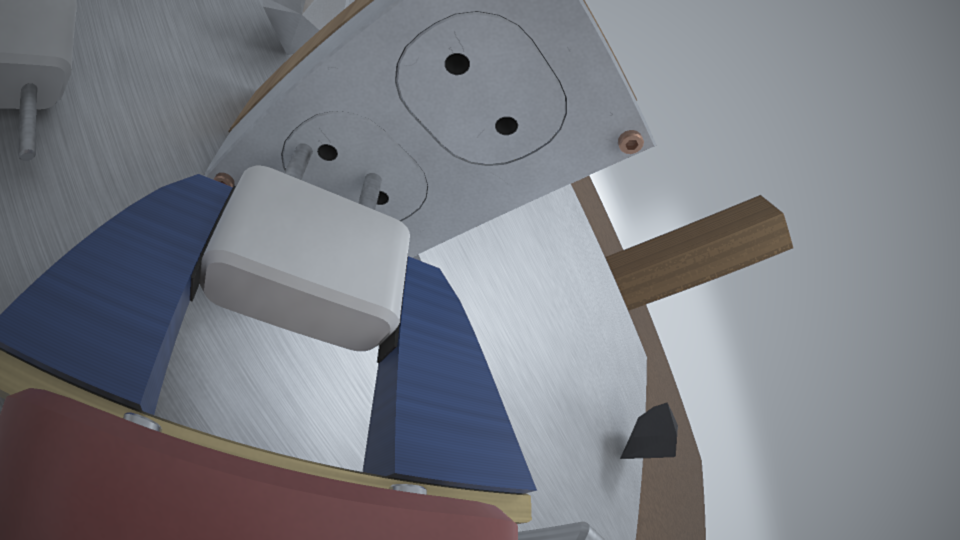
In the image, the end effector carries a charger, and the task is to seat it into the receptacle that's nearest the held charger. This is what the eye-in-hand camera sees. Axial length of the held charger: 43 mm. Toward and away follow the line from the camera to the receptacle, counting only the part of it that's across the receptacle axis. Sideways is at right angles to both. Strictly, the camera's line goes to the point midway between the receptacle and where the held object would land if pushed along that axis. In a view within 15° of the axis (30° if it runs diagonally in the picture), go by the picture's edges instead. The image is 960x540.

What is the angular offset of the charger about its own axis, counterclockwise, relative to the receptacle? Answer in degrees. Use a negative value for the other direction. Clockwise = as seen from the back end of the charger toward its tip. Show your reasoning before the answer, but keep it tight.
Across its tip, its midline runs from (297, 146) to (380, 181)
Matched to the receptacle, that would run from (305, 134) to (370, 191)
So it's rolled about 23° counterclockwise
So: 23
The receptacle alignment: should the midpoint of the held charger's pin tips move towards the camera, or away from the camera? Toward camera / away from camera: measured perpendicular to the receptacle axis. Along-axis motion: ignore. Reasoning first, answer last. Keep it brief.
Tip at (339, 163), receptacle at (354, 175)
Gap along the axis ≈ 0.1 mm
Pushed straight in, it lands at (339, 163)
Its miss has a component of 7.8 px towards the camera
Scale that way ≈ 2.96 px/mm
Offset = 7.8 / 2.96 = 2.6 mm
So: Away
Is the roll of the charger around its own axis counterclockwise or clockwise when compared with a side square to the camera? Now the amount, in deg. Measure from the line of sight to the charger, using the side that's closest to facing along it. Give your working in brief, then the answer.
Across its tip, its midline runs from (297, 146) to (380, 181)
Square to the camera, that would run from (296, 149) to (382, 178)
So it's rolled about 6° clockwise
So: 6° clockwise
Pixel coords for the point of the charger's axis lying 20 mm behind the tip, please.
(320, 221)
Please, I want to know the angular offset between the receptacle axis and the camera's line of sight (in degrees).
42
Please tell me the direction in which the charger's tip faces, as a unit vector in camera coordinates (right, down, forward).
[0.00, -0.79, 0.61]
